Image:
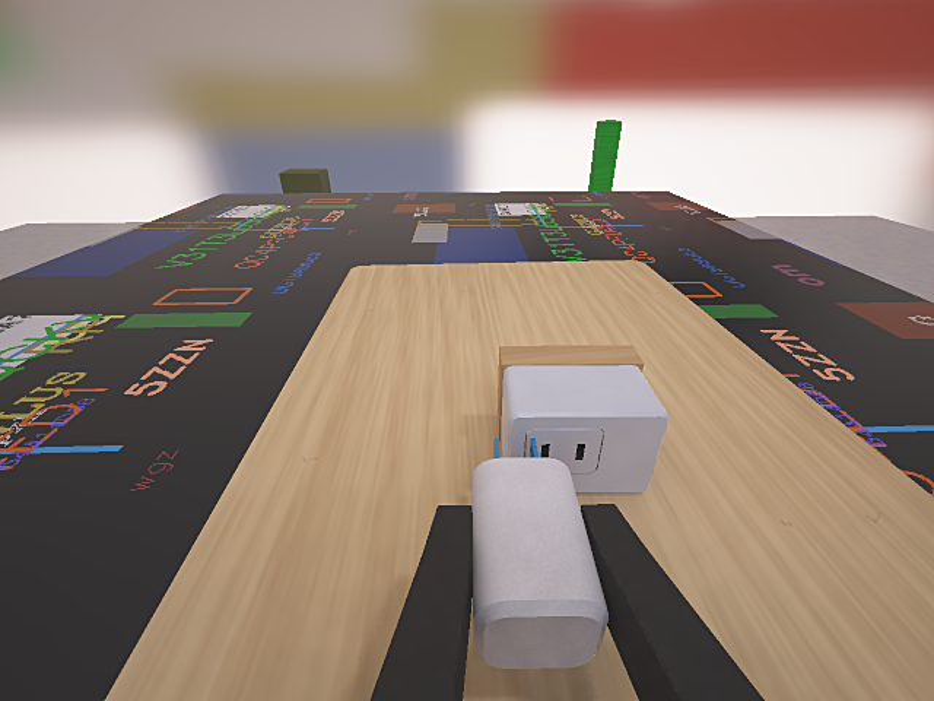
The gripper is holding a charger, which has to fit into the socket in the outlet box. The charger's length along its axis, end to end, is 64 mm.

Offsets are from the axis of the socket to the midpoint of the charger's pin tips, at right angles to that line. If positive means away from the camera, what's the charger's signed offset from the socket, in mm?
-9.2 mm
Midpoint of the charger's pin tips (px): [514, 444]
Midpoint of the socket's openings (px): [562, 452]
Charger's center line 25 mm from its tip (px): [521, 502]
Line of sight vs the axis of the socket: 45°
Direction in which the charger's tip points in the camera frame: [-0.01, -0.51, 0.86]
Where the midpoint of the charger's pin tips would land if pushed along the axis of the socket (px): [513, 441]
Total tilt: 0°
